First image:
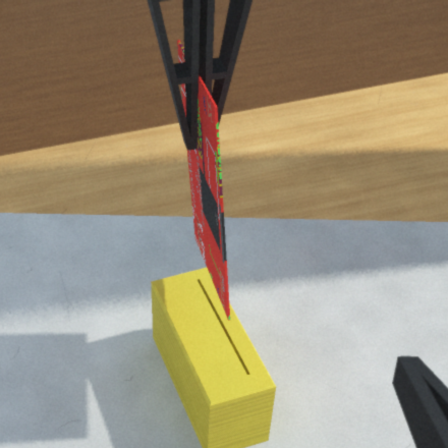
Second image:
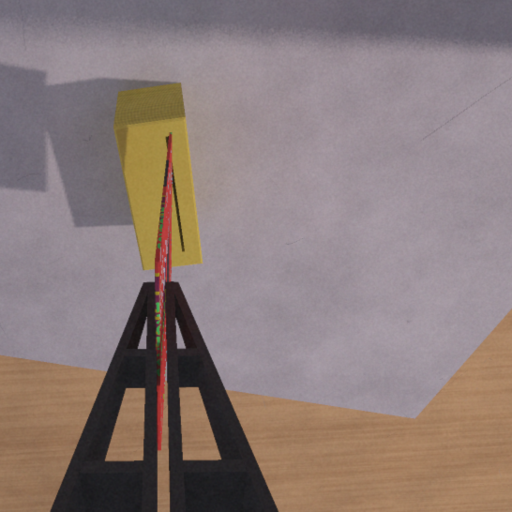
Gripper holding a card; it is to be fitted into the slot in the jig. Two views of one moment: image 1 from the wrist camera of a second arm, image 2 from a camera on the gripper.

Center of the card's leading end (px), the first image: [211, 276]
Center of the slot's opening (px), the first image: [222, 324]
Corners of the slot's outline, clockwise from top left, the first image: [197, 281], [200, 280], [249, 372], [246, 372]
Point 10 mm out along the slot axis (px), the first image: [223, 307]
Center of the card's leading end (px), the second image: [170, 204]
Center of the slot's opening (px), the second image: [175, 198]
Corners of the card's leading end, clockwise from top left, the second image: [169, 135], [172, 135], [171, 265], [169, 265]
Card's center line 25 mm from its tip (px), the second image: [168, 237]
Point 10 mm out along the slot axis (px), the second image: [176, 211]
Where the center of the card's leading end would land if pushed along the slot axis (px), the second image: [169, 179]
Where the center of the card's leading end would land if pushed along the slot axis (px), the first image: [210, 309]
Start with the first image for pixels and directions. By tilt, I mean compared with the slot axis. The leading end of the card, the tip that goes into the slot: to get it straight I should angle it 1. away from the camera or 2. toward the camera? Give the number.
1
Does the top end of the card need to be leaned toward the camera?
Yes
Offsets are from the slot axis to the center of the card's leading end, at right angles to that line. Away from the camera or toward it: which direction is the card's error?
Away from the camera.
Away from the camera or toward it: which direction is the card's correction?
Toward the camera.
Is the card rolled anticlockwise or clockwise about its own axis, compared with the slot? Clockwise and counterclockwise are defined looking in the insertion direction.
Clockwise
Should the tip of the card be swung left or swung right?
It should be swung left.
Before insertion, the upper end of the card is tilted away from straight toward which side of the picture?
Left
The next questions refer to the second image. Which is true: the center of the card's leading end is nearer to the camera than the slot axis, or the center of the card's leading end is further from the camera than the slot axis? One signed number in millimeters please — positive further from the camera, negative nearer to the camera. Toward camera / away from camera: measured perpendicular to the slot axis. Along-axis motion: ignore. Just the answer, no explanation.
-9.0
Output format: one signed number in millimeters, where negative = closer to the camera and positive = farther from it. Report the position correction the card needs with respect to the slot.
9.0
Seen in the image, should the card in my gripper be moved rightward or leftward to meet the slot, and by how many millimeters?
Rightward, 2.1 mm
